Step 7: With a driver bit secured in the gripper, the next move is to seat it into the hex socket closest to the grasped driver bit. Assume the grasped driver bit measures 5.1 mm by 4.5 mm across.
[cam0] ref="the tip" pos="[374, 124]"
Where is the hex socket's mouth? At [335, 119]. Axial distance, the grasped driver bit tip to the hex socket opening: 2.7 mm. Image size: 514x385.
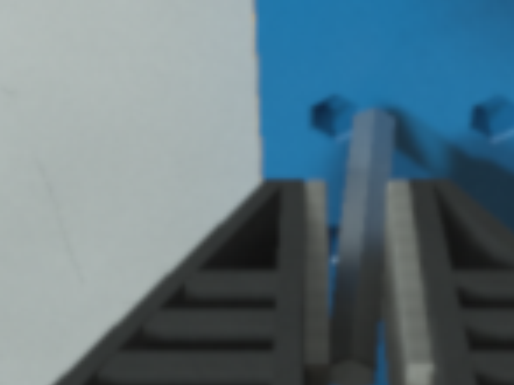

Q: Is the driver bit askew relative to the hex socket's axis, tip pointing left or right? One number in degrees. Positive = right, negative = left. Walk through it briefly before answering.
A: Tip at [374, 124]
30 mm back along its center line: [355, 322]
If it were straight, that would be at [386, 323]
The difference has a component of 31.7 px left
At about 11.16 px/mm, that's 31.7 / 11.16 = 2.8 mm
Its back end leans asin(2.8 / 30) = 5° that way, so its tip points right
Answer: 5
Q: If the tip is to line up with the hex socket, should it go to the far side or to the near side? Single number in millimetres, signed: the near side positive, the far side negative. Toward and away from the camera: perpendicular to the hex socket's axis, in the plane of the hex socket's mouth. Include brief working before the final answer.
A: Tip at [374, 124], hex socket at [335, 119]
Gap along the axis ≈ 2.7 mm
Pushed straight in, it lands at [373, 110]
Its miss has a component of 7.0 px to the near side
Scale that way ≈ 7.35 px/mm
Offset = 7.0 / 7.35 = 1.0 mm
Answer: -1.0
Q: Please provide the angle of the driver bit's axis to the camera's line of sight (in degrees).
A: 36
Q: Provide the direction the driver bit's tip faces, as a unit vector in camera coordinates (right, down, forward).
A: [0.10, -0.70, 0.70]
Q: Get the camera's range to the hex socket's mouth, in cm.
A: 11.9 cm
